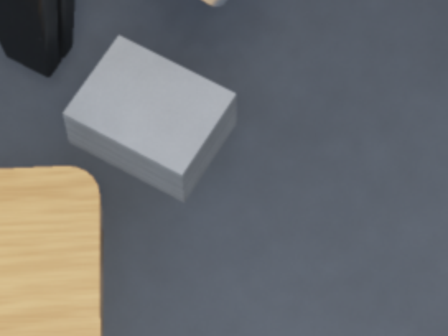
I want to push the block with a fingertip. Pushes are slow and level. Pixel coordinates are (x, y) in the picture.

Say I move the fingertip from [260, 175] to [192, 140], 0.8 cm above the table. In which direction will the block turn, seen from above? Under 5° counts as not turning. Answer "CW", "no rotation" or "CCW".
no rotation
